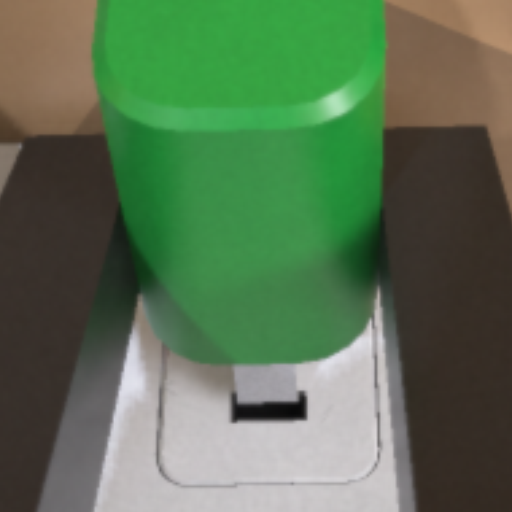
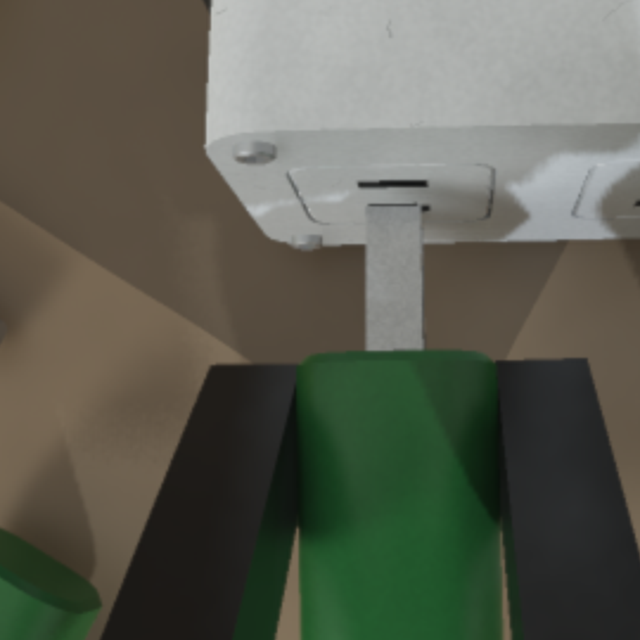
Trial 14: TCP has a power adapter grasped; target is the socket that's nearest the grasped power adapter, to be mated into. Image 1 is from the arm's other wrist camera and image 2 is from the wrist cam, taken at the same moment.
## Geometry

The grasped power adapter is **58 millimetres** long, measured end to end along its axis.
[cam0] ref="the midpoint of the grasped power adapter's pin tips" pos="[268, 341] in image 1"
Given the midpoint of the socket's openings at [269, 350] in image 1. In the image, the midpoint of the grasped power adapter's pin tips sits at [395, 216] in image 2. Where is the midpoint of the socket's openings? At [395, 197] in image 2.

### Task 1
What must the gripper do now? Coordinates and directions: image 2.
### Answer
It's lined up and straight, so slide it straight in.
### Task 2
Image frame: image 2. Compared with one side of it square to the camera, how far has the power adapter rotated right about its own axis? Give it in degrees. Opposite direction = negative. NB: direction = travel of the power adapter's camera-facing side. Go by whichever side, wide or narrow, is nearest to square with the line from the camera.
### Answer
-2.6
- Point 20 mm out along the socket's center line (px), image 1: [261, 260]
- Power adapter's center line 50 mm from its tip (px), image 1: [244, 64]
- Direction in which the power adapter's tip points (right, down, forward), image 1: [0.01, 0.68, 0.73]
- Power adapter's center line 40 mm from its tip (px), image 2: [401, 550]
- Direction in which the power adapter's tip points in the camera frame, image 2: [-0.02, -0.97, 0.24]
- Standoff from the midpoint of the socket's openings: 2 mm
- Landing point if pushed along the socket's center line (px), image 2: [395, 197]
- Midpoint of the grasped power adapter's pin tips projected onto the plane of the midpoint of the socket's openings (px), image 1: [269, 351]
